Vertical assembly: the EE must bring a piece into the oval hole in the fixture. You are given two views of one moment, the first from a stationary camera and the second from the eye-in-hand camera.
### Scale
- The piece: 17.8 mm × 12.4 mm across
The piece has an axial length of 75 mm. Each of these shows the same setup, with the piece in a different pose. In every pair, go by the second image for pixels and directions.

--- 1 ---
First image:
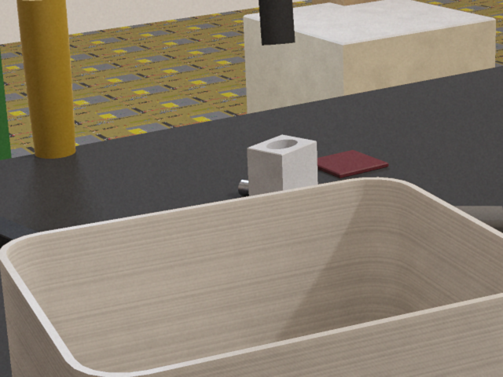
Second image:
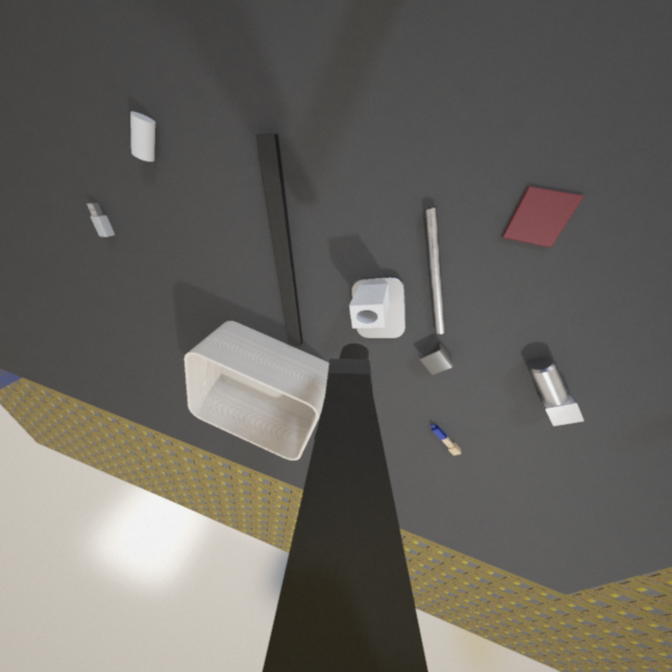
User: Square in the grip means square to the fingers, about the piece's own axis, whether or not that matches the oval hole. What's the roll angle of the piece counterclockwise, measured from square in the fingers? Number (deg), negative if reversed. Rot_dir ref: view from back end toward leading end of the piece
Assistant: 0
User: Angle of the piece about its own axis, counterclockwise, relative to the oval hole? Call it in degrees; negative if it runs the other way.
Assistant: -7
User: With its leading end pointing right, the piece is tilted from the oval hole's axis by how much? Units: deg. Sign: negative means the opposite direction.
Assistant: -3
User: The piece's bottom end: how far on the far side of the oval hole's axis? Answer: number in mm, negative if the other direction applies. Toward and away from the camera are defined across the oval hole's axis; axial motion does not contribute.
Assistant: 0
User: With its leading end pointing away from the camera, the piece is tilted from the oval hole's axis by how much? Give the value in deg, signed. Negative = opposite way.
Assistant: 10
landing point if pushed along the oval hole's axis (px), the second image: x=366, y=316

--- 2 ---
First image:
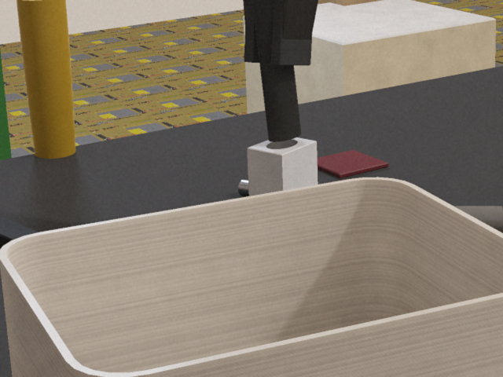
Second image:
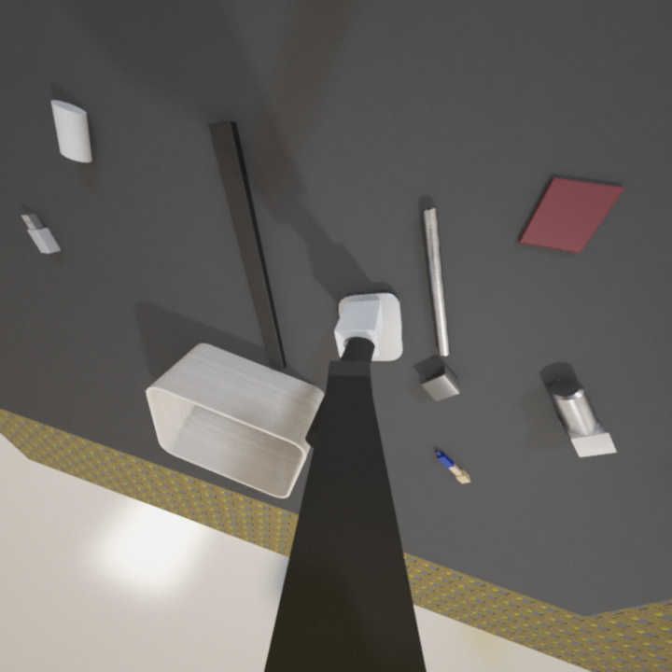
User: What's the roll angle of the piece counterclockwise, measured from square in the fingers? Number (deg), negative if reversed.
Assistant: 0
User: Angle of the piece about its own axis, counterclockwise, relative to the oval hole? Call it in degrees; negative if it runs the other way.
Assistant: -9
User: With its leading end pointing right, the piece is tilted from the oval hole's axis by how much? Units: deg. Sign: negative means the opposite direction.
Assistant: 3
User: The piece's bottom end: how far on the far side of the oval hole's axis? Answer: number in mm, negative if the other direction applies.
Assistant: -2
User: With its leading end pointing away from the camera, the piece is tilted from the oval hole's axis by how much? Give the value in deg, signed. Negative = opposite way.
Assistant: 3
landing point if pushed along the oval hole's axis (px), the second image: x=361, y=343

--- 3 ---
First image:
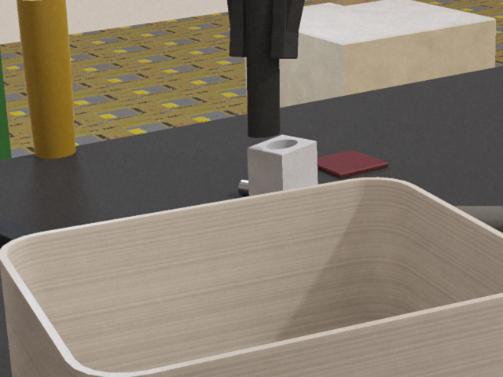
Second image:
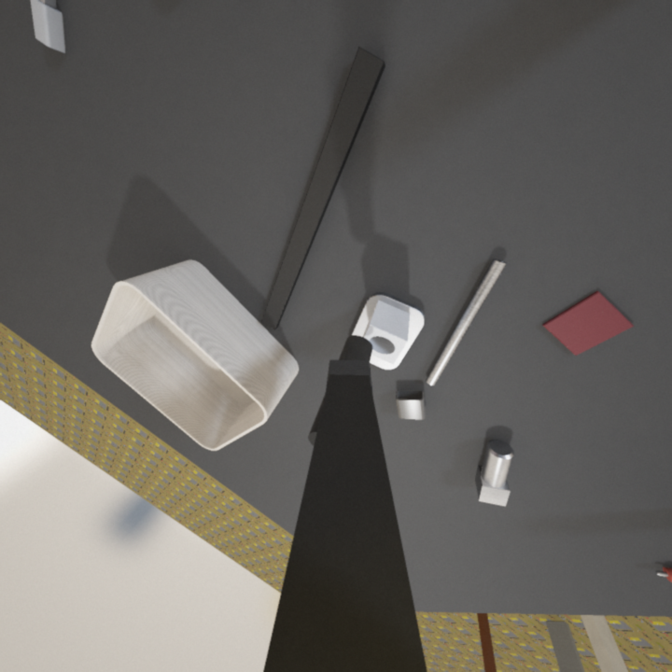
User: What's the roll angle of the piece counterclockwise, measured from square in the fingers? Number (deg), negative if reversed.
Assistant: -21
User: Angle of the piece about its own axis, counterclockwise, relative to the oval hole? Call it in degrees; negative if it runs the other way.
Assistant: -1
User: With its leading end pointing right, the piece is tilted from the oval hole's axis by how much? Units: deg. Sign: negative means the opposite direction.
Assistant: -2
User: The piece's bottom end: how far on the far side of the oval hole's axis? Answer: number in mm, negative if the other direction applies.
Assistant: -1
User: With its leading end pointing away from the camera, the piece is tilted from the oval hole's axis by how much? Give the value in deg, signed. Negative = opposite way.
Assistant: 0
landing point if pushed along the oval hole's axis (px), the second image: x=362, y=337

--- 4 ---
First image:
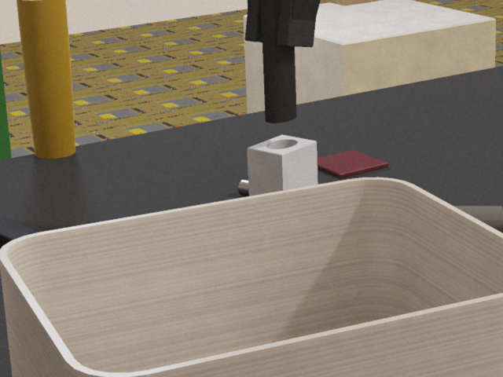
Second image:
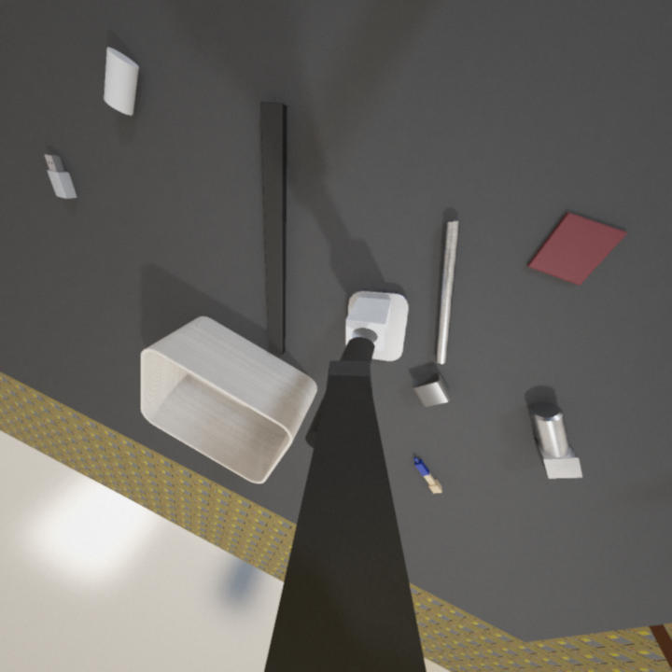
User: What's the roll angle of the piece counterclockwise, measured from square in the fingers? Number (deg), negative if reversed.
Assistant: 0
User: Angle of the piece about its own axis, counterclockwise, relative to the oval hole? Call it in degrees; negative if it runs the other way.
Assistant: 0
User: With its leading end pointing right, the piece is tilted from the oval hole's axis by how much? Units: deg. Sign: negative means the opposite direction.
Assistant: 0
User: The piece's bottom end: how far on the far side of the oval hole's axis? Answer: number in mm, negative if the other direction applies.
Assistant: 0
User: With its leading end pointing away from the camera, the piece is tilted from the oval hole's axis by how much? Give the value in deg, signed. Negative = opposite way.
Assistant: 0
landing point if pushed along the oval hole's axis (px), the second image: x=364, y=335

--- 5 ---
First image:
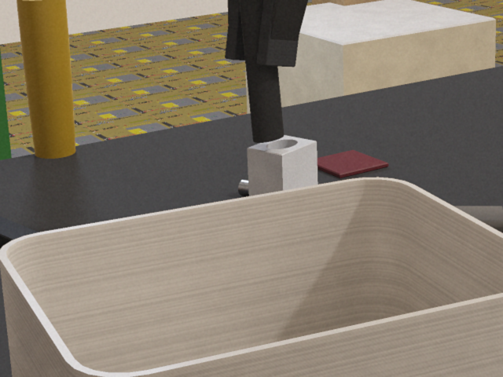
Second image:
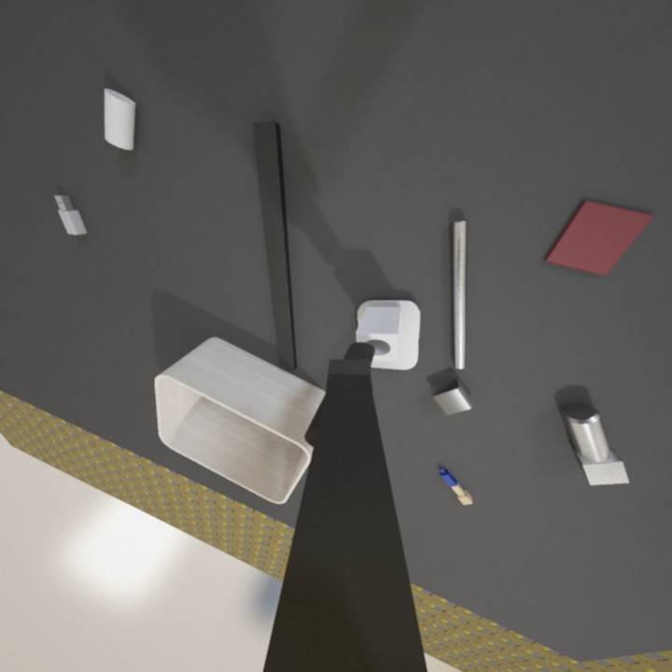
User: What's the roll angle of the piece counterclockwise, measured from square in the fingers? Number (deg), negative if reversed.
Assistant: 9
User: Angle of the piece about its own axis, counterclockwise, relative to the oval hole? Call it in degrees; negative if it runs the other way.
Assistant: 3
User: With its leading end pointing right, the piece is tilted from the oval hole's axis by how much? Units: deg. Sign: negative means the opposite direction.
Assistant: 1
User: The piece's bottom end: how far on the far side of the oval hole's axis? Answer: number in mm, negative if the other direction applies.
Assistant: 2
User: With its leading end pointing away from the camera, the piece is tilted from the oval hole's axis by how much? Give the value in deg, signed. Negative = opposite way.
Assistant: 4
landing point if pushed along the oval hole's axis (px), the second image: x=362, y=346
